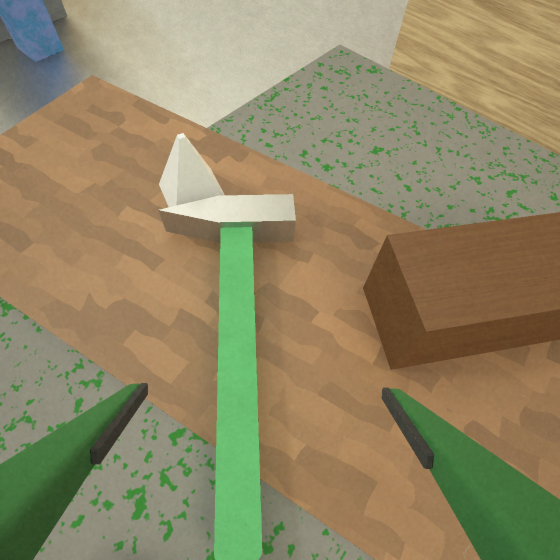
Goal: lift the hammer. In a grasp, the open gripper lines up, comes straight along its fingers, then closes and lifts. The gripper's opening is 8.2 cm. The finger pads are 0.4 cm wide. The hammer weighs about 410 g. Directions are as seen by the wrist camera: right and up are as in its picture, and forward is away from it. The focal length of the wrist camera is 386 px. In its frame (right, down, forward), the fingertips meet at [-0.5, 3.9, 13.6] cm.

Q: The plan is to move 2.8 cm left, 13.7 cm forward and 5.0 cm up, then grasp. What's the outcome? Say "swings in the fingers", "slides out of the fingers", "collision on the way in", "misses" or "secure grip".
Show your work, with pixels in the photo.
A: Open fingertips: [174, 262] and [290, 266]
Their height above the table: 0.6 cm
Way in: clear.
The fingers overlap it by 1.8 cm from their tips.
Width at the pads: 2.2 cm
Once gripped, the pads press on it head-on.
Weight: about 410 g
Center of mass: [241, 233]
The pads can hold that.
Answer: secure grip

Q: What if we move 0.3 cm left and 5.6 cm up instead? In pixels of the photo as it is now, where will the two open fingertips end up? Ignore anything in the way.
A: [138, 228] and [372, 235]

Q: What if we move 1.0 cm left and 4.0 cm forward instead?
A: [156, 363] and [337, 367]

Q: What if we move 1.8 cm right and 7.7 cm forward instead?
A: [228, 349] and [377, 352]

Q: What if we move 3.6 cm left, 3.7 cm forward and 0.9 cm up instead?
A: [96, 344] and [281, 348]

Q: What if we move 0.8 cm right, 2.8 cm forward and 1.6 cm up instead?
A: [190, 332] and [383, 336]

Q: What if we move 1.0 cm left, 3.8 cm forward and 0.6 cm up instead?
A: [155, 351] and [337, 355]

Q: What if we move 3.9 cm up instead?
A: [148, 277] and [381, 283]

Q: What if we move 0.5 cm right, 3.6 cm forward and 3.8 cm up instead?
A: [188, 279] and [372, 284]
